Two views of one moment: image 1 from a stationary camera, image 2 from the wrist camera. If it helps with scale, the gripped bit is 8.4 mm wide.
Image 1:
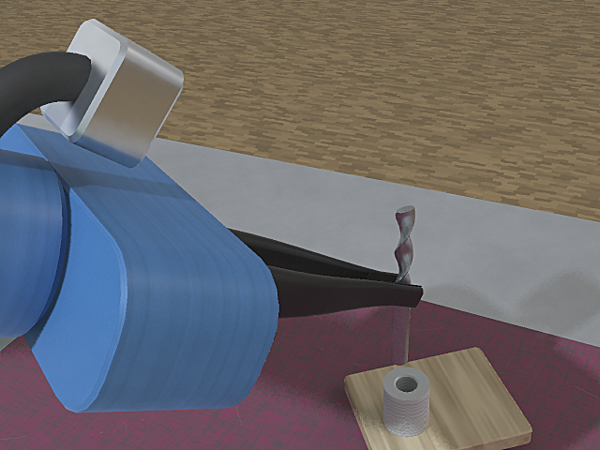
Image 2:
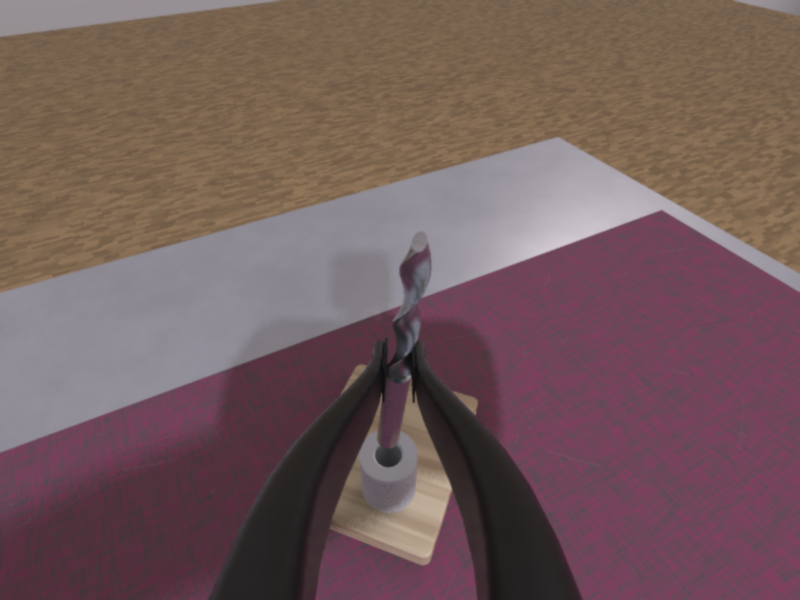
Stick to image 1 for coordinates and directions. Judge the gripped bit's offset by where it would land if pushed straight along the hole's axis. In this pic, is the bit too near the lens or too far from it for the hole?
Too near

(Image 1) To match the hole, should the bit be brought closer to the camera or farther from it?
Farther

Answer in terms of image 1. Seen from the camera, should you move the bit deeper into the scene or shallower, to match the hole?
Deeper

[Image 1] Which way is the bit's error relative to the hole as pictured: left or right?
Left

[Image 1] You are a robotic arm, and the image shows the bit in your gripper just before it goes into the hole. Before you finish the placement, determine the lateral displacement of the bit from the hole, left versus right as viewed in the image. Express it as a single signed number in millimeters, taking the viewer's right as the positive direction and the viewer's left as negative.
-3.8 mm

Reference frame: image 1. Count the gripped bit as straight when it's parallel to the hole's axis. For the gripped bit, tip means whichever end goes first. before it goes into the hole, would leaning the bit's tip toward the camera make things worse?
no

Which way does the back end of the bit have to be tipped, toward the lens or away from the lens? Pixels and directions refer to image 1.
Away from the lens

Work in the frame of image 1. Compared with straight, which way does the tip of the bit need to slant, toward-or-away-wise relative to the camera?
Toward the camera
